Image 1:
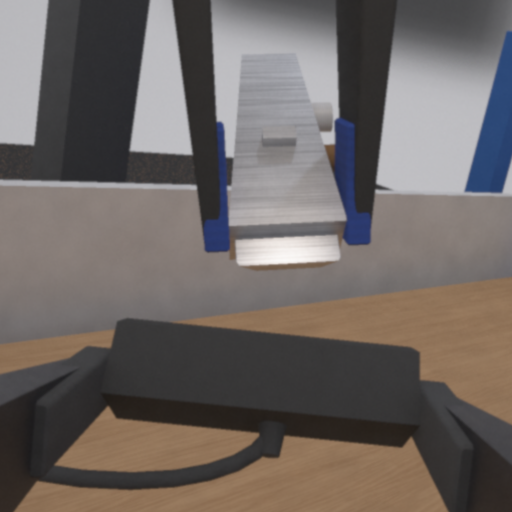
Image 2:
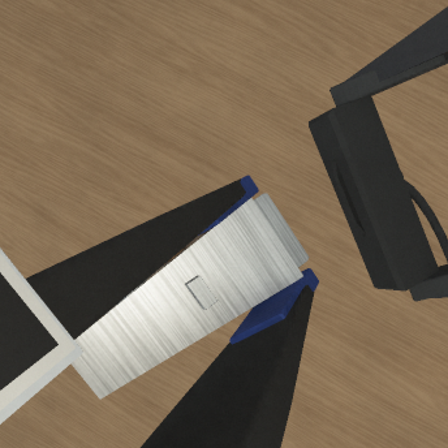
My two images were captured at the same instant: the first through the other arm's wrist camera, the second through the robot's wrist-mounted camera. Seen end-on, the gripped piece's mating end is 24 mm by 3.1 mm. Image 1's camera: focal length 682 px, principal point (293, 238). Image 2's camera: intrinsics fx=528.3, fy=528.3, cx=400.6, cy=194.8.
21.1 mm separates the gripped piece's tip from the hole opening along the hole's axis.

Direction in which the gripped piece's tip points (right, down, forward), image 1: [0.09, 0.86, -0.50]
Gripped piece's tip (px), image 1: (288, 266)
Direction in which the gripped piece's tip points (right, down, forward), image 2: [0.68, -0.53, 0.51]
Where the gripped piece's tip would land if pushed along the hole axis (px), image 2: (344, 199)
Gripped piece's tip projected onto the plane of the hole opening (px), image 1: (280, 352)
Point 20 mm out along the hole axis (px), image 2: (292, 224)
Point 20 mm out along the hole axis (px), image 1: (288, 266)
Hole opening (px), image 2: (347, 199)

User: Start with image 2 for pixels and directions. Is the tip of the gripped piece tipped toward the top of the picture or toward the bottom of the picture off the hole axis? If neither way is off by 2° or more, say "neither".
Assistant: Up

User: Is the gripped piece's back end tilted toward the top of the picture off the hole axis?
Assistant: No
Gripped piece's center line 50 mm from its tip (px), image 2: (129, 337)
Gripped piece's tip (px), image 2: (286, 226)
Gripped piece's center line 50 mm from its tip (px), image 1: (271, 99)

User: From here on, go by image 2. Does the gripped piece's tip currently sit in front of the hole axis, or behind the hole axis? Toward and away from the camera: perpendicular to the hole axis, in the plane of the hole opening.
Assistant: Behind

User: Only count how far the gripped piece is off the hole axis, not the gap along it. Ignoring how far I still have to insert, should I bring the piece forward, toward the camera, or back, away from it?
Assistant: I should bring it forward.
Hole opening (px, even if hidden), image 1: (280, 349)
